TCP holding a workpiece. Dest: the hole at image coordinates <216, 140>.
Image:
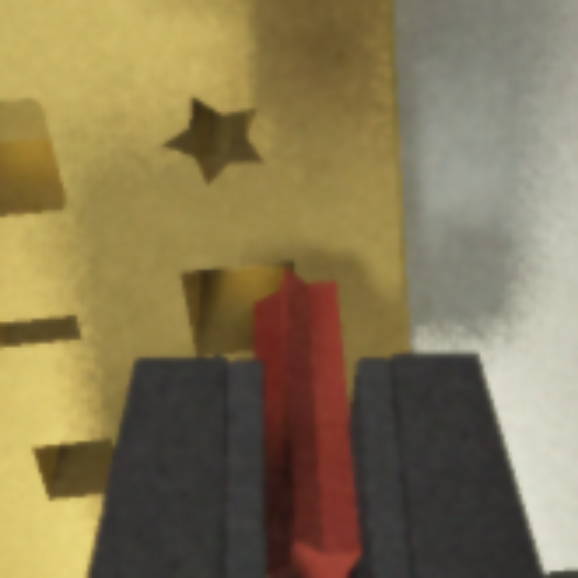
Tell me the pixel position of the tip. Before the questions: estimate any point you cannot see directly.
(299, 301)

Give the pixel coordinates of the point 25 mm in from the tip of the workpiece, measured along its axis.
(310, 525)

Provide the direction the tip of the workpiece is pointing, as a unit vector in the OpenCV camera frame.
[-0.10, -0.54, 0.83]

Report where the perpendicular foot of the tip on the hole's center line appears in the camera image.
(213, 200)

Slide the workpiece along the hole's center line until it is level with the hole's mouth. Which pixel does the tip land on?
(295, 237)

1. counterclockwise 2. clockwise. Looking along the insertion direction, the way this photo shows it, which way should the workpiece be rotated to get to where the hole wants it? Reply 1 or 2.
1

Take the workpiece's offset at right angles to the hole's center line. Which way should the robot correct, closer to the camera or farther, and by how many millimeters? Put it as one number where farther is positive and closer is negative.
-11 mm

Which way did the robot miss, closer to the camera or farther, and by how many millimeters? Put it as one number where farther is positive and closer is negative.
+11 mm

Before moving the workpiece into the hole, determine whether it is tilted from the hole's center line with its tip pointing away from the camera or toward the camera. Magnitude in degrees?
0°
